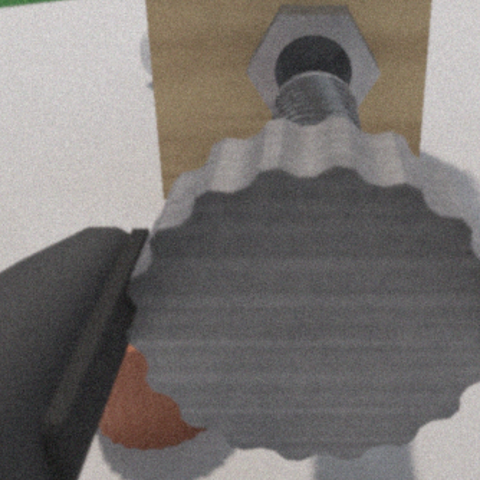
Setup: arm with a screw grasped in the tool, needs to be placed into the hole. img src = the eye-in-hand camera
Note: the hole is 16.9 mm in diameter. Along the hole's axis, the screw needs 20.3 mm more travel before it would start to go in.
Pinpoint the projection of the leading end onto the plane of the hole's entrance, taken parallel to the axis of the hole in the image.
(315, 75)
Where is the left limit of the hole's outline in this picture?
(274, 72)
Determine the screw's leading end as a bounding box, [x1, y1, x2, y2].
[277, 72, 353, 143]
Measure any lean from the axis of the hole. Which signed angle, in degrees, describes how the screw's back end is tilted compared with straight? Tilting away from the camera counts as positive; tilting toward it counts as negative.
+2°
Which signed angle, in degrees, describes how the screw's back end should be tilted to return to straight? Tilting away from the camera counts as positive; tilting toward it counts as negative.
-2°
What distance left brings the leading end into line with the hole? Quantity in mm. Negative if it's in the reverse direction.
0.4
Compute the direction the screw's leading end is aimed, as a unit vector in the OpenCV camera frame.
[0.00, -0.41, 0.91]
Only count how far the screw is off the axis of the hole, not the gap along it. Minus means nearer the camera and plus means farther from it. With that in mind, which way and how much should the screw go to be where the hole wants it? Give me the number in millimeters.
-0.6 mm
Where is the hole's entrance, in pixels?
(313, 72)
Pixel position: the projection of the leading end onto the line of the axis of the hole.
(313, 105)
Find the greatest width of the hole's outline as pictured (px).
77 px
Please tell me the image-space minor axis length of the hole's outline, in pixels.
73 px
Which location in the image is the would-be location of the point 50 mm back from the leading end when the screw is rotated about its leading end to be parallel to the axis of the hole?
(316, 268)
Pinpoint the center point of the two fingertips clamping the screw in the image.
(315, 250)
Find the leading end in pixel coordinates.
(315, 108)
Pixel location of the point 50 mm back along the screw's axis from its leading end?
(315, 280)
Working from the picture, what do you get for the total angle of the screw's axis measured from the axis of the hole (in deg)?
2°
